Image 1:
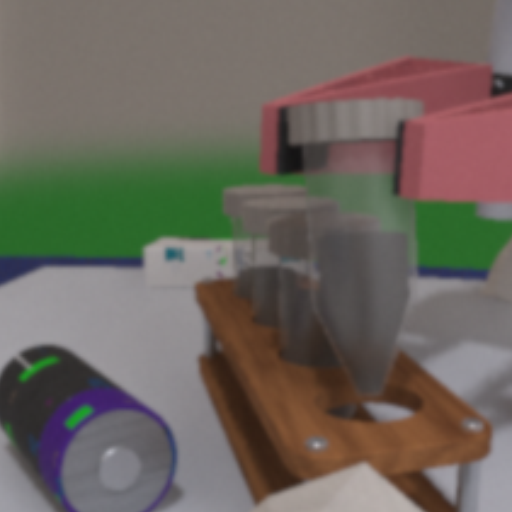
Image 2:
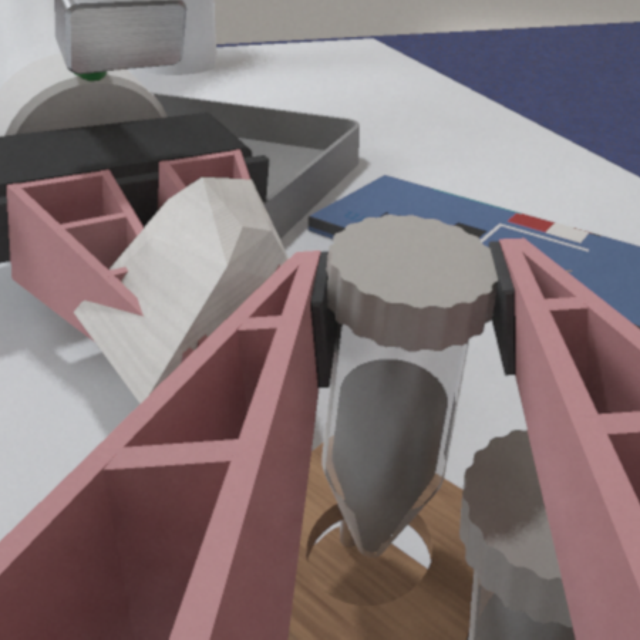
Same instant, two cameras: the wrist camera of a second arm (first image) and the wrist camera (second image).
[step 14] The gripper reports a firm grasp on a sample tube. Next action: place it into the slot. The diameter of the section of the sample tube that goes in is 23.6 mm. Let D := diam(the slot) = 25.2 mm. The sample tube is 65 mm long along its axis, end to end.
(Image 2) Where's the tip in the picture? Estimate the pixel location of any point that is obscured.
(371, 543)
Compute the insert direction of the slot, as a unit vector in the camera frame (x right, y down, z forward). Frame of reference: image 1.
[-0.01, 0.94, 0.34]
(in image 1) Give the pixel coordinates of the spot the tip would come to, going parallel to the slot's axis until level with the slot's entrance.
(369, 399)
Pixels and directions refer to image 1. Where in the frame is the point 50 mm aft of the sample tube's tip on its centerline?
(358, 174)
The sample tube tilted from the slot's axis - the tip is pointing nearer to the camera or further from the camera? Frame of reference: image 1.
nearer
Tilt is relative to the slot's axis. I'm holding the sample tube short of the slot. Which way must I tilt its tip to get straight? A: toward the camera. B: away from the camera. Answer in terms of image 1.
B
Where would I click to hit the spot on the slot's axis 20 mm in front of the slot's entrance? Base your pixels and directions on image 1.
(370, 316)
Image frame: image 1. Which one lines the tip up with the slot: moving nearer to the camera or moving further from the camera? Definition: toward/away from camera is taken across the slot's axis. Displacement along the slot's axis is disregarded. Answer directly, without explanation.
nearer
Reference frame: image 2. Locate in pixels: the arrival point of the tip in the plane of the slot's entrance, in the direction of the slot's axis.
(371, 549)
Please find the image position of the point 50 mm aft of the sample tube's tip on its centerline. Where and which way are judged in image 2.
(403, 332)
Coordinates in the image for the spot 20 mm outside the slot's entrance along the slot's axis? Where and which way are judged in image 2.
(371, 464)
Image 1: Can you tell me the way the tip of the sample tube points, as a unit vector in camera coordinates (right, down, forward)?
[0.05, 0.96, 0.26]
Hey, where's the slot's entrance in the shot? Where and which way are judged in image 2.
(369, 545)
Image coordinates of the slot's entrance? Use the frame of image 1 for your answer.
(368, 401)
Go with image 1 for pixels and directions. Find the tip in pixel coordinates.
(369, 393)
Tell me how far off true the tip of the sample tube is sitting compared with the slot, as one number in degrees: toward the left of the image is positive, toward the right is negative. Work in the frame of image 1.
-3°
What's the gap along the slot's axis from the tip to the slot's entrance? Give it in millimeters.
1.5 mm
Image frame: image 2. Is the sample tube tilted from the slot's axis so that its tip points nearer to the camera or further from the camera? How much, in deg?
further, 2°
